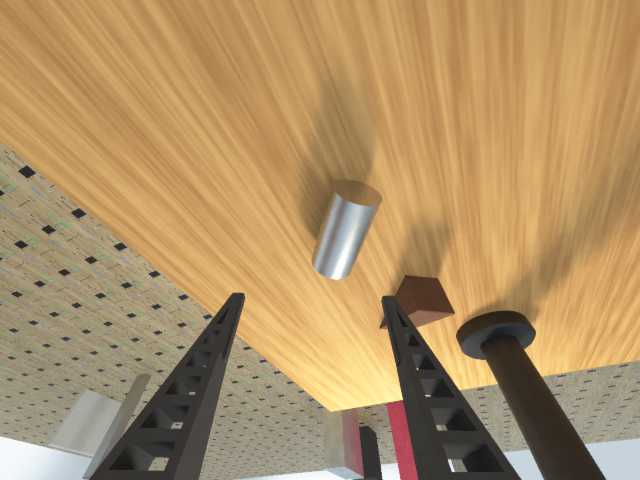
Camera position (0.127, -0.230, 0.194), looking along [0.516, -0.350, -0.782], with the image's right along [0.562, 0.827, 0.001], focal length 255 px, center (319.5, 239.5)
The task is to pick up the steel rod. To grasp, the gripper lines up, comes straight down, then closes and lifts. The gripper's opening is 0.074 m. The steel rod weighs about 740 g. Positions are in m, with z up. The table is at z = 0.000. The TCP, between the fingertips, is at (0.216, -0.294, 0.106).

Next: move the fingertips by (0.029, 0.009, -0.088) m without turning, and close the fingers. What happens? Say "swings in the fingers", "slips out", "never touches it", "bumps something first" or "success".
success
